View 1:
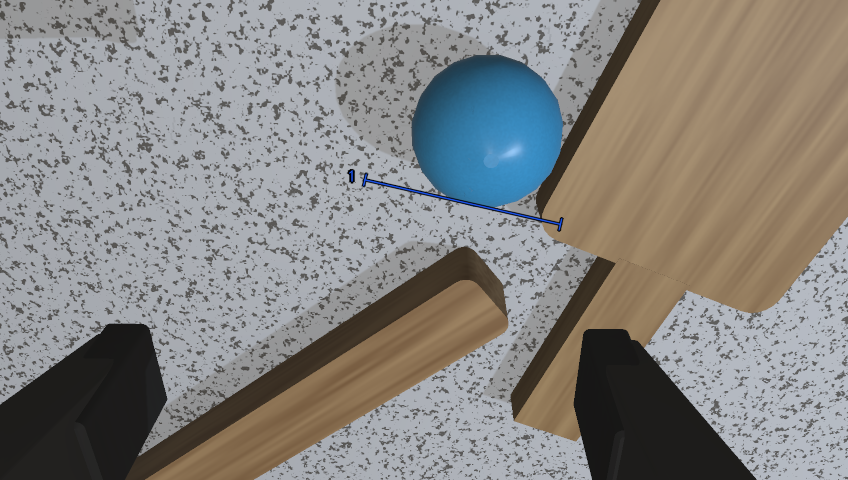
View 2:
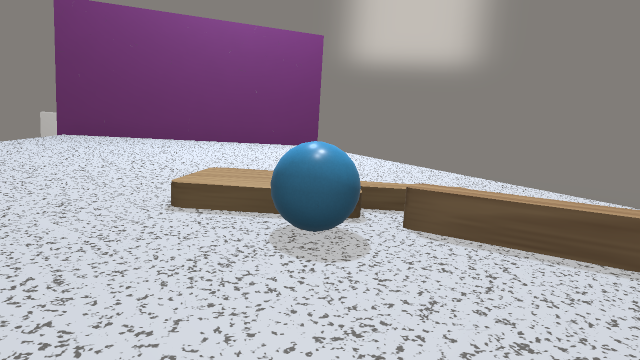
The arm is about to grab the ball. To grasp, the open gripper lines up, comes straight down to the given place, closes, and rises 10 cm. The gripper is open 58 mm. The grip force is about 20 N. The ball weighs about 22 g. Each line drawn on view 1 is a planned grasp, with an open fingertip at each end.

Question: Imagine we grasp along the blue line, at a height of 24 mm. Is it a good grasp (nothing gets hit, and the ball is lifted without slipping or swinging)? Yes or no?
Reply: No
